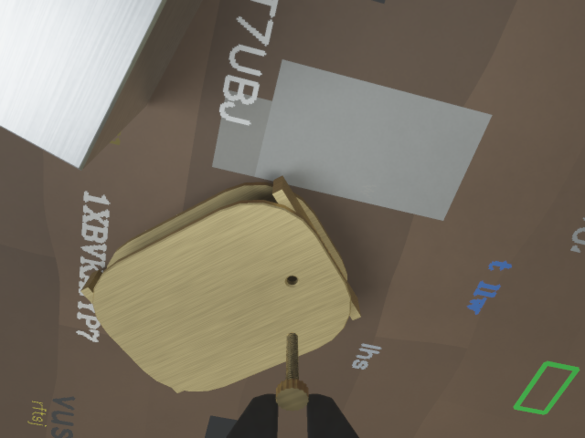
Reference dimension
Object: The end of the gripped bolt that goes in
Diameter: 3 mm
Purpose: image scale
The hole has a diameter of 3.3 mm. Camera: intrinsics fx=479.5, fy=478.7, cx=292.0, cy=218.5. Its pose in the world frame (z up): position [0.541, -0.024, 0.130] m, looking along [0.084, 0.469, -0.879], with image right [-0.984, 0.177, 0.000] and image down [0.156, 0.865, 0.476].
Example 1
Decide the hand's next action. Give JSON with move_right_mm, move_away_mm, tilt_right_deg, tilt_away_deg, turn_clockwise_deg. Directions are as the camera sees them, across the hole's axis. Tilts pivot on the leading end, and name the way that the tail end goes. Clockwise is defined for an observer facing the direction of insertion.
{"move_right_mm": 0.0, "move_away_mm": 0.0, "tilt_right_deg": 0, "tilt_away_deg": 0, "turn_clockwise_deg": 0}

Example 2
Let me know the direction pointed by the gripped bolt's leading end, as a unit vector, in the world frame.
[0.00, 0.00, -1.00]

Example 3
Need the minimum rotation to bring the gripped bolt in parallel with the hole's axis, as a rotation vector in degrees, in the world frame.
[0, 0, 0]

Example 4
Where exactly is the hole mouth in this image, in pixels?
[292, 281]

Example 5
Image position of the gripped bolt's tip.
[292, 336]

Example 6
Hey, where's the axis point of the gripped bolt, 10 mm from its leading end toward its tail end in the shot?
[292, 366]

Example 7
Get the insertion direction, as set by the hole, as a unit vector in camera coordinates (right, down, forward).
[0.00, -0.48, 0.88]

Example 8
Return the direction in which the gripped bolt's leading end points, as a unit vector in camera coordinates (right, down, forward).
[0.00, -0.47, 0.88]

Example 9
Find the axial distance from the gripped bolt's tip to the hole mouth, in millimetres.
24

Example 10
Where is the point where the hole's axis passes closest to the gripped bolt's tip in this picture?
[292, 336]

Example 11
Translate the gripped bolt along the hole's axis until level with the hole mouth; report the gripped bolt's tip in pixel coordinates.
[292, 281]

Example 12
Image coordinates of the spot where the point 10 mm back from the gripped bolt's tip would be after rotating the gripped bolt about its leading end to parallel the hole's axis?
[292, 366]
